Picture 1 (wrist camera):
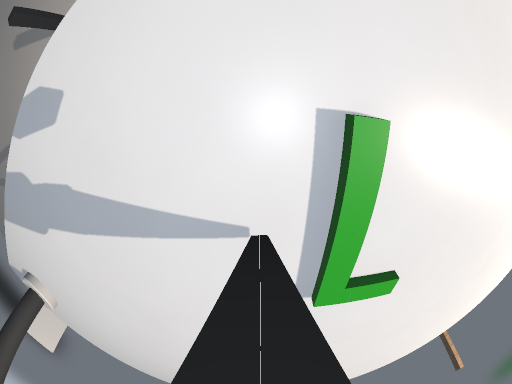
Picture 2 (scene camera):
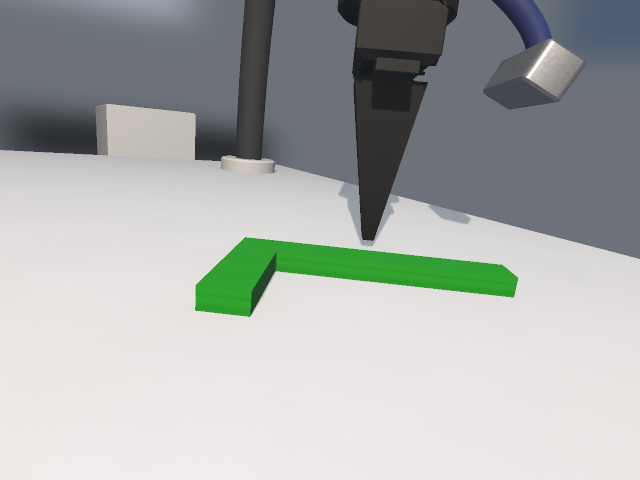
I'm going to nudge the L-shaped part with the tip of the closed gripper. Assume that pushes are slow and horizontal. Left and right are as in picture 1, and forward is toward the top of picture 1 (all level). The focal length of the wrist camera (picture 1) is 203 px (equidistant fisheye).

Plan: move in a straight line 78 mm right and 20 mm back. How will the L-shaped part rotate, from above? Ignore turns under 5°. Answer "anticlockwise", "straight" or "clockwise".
straight
